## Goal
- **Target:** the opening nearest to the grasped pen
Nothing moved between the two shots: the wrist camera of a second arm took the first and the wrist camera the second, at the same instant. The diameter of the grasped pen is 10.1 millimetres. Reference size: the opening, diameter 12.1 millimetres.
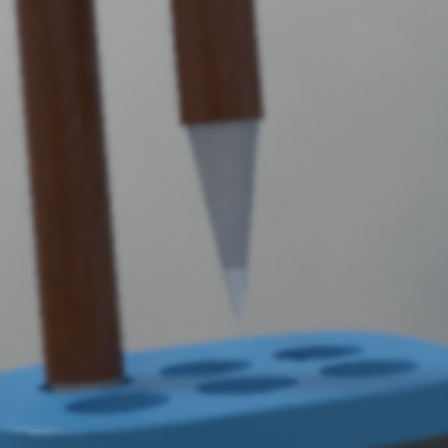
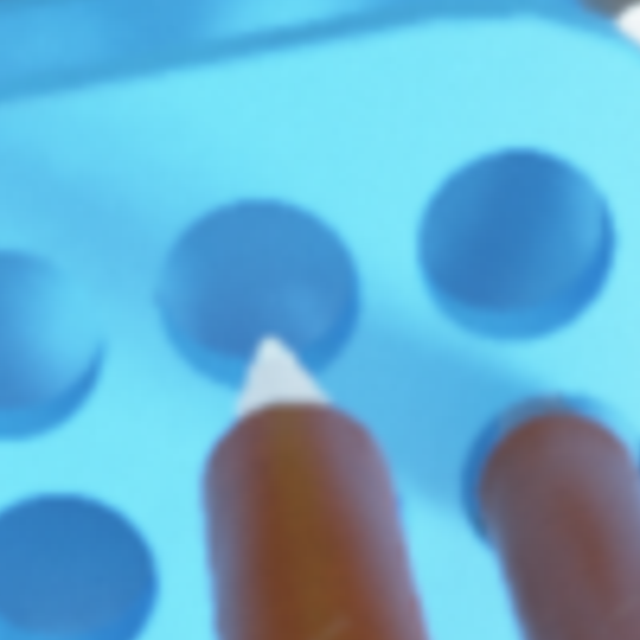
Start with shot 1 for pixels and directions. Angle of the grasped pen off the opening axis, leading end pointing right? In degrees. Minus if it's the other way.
0.1
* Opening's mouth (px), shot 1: x=246, y=385
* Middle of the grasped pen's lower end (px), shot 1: x=238, y=316
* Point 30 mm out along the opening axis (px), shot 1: x=225, y=127
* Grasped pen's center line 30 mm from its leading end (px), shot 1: x=217, y=60
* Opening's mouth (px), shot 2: x=259, y=296
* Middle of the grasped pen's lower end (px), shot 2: x=270, y=348
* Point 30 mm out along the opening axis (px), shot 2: x=289, y=477
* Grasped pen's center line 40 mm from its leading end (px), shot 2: x=318, y=622
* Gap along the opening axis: 8.0 mm
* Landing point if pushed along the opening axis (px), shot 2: x=263, y=304
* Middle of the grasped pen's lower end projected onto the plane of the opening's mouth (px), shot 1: x=244, y=384
